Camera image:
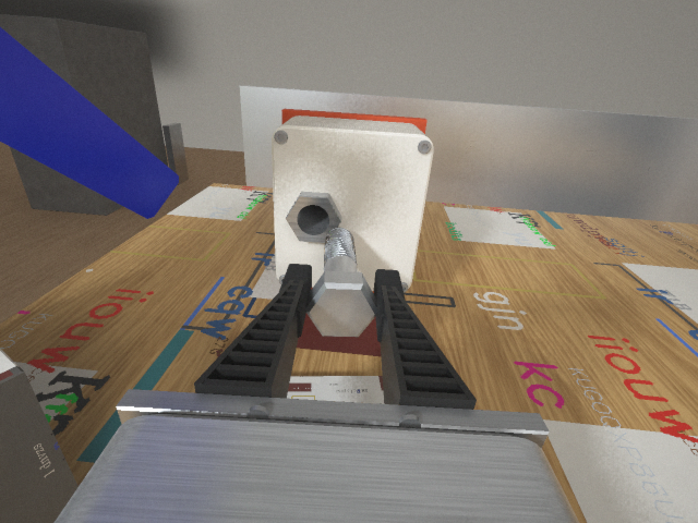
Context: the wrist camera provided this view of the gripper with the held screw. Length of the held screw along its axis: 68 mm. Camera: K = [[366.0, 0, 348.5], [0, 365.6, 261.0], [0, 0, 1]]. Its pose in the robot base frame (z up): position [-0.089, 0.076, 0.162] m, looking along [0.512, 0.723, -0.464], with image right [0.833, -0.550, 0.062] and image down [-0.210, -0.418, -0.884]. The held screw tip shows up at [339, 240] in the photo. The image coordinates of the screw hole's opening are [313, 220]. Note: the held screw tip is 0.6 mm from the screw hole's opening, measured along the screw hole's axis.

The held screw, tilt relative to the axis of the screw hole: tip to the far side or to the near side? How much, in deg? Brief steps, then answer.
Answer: Tip at [339, 240]
50 mm back along its center line: [341, 288]
If it were straight, that would be at [334, 288]
The difference has a component of 1.2 px to the near side
At about 2.0 px/mm, that's 1.2 / 2.0 = 0.6 mm
Its rear end leans asin(0.6 / 50) = 1° that way, so its tip points to the far side
Answer: Far side, 1°

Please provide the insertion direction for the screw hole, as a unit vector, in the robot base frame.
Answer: [0.57, 0.82, 0.00]

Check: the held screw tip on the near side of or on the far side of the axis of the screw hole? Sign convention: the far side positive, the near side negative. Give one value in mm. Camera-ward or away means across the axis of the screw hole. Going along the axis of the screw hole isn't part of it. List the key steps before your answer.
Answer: Tip at [339, 240], screw hole at [313, 220]
Gap along the axis ≈ 0.6 mm
Pushed straight in, it lands at [339, 239]
Its miss has a component of 14.0 px to the far side
Scale that way ≈ 1.7 px/mm
Offset = 14.0 / 1.7 = 8.2 mm
Answer: 8.2

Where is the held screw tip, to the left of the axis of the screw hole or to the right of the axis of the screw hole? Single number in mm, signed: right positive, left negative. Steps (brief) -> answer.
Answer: Tip at [339, 240], screw hole at [313, 220]
Gap along the axis ≈ 0.6 mm
Pushed straight in, it lands at [339, 239]
Its miss has a component of 29.3 px right
Scale that way ≈ 1.85 px/mm
Offset = 29.3 / 1.85 = 15.8 mm
Answer: 15.8

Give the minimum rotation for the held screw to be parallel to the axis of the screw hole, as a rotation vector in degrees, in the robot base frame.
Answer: [0, 0, -3]

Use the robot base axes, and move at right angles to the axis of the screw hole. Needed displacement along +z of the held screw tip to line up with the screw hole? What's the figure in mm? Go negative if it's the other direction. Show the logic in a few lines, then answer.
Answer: Move right ≈ -15.8 mm, along [0.82, -0.56, -0.14]
Move to the far side ≈ -8.2 mm, along [-0.11, 0.08, -0.99]
z: -15.8 × -0.14 + -8.2 × -0.99 = 10.3 mm
Answer: 10.3

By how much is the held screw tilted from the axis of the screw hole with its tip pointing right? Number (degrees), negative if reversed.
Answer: -3

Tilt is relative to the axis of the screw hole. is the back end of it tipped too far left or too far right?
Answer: right

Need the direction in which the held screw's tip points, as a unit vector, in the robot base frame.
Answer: [0.52, 0.85, 0.00]

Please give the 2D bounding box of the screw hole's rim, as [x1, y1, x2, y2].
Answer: [297, 204, 329, 235]

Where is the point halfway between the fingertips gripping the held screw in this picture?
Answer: [343, 279]
